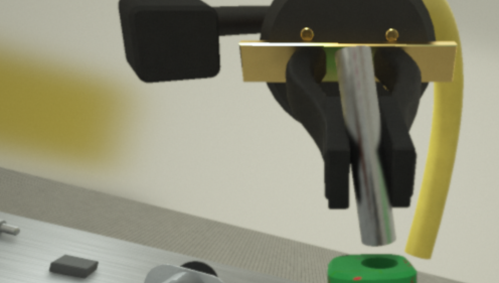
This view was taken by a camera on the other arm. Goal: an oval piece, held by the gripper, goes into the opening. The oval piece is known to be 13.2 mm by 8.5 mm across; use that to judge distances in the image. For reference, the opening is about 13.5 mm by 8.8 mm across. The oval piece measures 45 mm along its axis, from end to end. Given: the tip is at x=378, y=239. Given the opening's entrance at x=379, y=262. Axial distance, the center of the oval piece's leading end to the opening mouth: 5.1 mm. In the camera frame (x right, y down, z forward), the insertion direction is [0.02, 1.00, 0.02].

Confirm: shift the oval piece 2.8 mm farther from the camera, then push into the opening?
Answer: Not yet. That move goes the wrong way. Swing the oval piece's tail end 7° right and 5° farther from the camera, pivoting on its tip. Shift the oval piece 2.8 mm closer to the camera. Then guide it straight in.

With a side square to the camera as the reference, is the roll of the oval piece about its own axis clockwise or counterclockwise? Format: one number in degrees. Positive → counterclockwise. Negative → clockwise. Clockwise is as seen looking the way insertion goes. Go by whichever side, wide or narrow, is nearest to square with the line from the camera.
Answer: +5
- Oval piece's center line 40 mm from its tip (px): x=355, y=73
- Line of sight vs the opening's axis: 79°
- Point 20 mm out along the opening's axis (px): x=378, y=178
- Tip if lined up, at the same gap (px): x=379, y=241
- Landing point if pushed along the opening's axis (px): x=379, y=260
